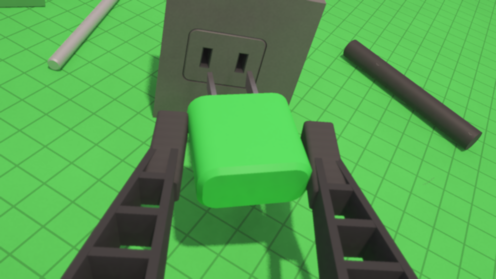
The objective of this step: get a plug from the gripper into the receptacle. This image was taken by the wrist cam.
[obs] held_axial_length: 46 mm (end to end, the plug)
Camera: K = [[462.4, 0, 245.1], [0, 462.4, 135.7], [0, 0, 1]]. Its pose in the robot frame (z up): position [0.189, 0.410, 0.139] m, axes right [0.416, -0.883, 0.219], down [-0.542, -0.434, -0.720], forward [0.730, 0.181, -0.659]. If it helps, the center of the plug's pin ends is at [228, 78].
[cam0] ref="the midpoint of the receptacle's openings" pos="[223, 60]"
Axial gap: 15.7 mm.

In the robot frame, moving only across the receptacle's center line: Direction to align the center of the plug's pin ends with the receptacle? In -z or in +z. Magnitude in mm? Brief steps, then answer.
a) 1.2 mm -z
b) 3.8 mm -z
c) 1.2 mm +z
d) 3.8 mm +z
Move right ≈ -1.3 mm, along [0.47, -0.85, 0.25]
Move away from the camera ≈ 3.6 mm, along [0.12, -0.21, -0.97]
z: -1.3 × 0.25 + 3.6 × -0.97 = -3.8 mm
=> b
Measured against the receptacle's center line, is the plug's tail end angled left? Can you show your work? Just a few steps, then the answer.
Leading end at [228, 78]
30 mm back along its center line: [244, 145]
If it were straight, that would be at [233, 143]
The difference has a component of 11.4 px right
At about 3.62 px/mm, that's 11.4 / 3.62 = 3.1 mm
Its tail end leans asin(3.1 / 30) = 6° that way, so its leading end points left
=> No
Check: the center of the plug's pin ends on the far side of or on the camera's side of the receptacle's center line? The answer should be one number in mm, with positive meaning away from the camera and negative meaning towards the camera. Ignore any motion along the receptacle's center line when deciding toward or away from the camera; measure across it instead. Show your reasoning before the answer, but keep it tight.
Leading end at [228, 78], receptacle at [223, 60]
Gap along the axis ≈ 15.7 mm
Pushed straight in, it lands at [226, 51]
Its miss has a component of 8.6 px towards the camera
Scale that way ≈ 2.42 px/mm
Offset = 8.6 / 2.42 = 3.6 mm
=> -3.6
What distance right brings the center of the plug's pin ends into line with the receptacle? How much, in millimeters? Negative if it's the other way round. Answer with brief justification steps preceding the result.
Leading end at [228, 78], receptacle at [223, 60]
Gap along the axis ≈ 15.7 mm
Pushed straight in, it lands at [226, 51]
Its miss has a component of 3.6 px right
Scale that way ≈ 2.87 px/mm
Offset = 3.6 / 2.87 = 1.3 mm
=> -1.3
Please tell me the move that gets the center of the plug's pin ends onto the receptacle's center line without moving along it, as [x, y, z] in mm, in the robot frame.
[-0.2, 0.3, -3.8]
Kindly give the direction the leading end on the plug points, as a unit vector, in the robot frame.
[0.81, 0.58, 0.01]
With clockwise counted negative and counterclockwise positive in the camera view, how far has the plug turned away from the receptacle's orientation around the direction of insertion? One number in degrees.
+7°
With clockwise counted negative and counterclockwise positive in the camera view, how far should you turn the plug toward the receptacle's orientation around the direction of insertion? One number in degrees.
-7°
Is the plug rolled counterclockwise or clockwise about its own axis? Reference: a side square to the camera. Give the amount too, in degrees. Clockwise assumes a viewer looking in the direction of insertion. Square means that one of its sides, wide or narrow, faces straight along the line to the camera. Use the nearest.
Clockwise, 15°
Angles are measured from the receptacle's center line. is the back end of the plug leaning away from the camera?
yes
